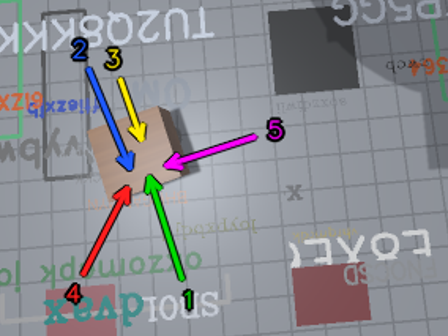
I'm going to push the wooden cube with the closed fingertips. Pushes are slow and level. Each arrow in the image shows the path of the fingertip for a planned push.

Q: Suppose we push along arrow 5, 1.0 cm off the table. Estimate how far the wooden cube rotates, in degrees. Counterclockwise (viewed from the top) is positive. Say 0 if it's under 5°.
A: -18
